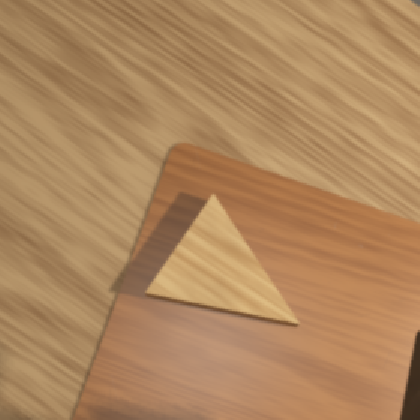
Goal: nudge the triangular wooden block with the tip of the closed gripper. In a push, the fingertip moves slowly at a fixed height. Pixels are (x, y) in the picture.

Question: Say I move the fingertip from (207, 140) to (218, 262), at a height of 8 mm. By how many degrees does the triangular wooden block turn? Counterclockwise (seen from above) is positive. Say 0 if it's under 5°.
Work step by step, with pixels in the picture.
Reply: In the picture, it goes mostly down.
The center of mass is at (218, 272).
The push's line passes through the center of mass.
Pushing down, through the center of mass, slides it with almost no turn.
Answer: 0
